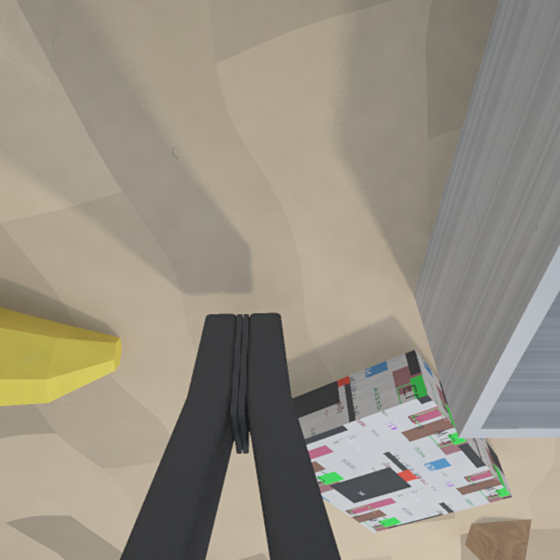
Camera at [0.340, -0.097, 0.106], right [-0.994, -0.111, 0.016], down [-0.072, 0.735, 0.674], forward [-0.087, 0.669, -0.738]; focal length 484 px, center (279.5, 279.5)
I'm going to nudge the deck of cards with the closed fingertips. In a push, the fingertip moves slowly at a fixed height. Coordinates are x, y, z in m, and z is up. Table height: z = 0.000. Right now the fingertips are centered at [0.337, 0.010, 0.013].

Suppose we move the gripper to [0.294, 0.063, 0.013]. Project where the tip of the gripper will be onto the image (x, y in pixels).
[353, 436]

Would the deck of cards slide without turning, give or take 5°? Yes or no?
Yes

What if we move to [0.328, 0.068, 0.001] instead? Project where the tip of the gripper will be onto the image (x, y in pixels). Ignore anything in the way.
[259, 411]
